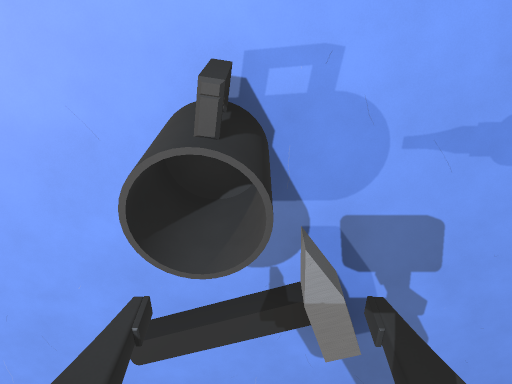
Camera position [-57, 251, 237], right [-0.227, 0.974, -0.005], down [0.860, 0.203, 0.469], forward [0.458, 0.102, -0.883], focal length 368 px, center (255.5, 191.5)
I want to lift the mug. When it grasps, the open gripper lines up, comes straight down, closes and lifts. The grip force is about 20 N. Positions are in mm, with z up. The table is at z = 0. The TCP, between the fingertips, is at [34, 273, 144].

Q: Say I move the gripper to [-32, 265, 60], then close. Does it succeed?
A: No

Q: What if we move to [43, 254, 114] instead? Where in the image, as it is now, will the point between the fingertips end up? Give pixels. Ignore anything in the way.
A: [210, 259]

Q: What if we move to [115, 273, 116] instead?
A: [221, 377]

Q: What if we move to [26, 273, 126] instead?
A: [262, 255]

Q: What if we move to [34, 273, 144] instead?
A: [258, 303]

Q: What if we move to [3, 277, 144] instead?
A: [295, 233]

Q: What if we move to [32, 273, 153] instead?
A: [259, 322]

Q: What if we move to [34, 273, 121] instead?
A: [258, 261]

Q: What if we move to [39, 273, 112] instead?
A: [255, 257]
